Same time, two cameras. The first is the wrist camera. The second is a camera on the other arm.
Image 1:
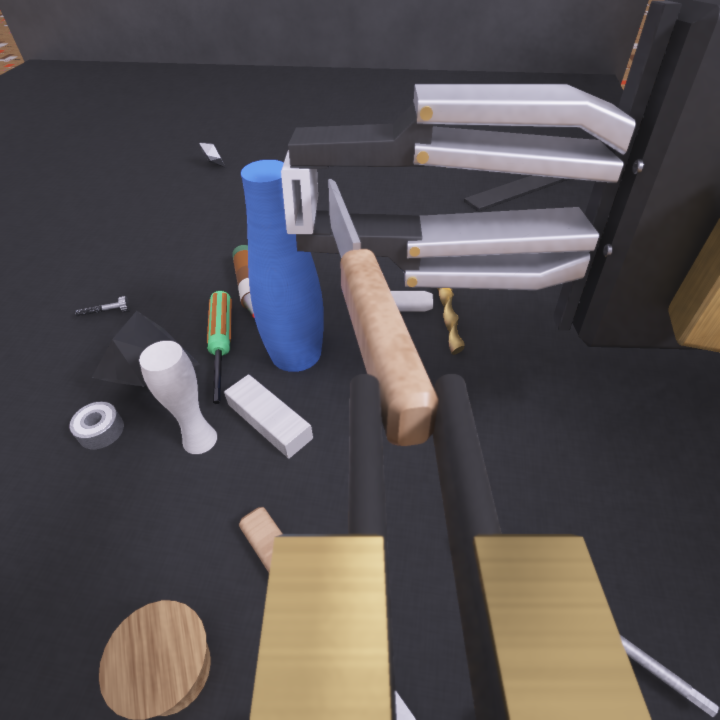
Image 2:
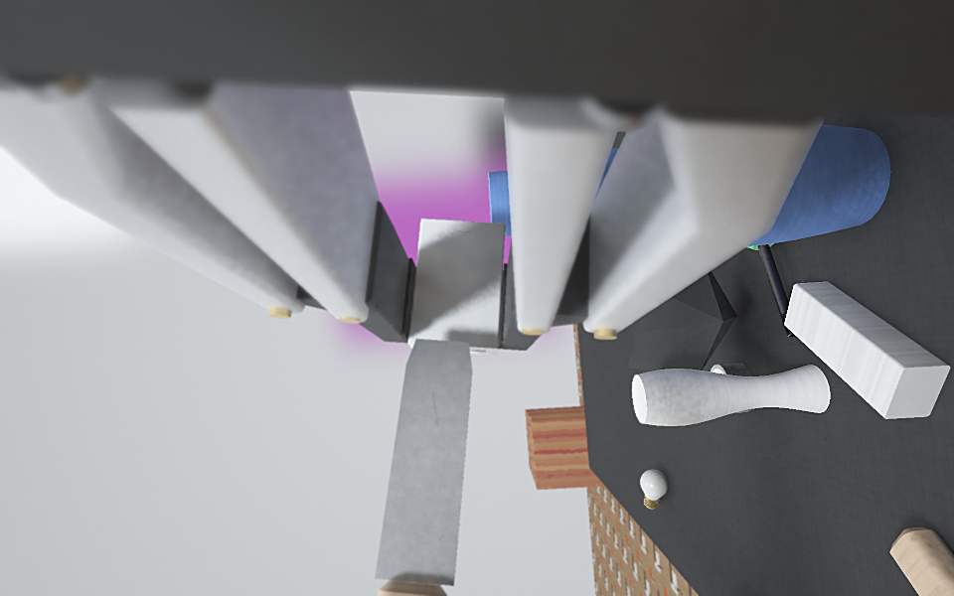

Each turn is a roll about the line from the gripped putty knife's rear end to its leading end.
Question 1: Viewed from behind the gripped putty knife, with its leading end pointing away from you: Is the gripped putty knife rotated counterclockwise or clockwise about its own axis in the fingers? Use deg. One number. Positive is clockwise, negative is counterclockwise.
-0.1
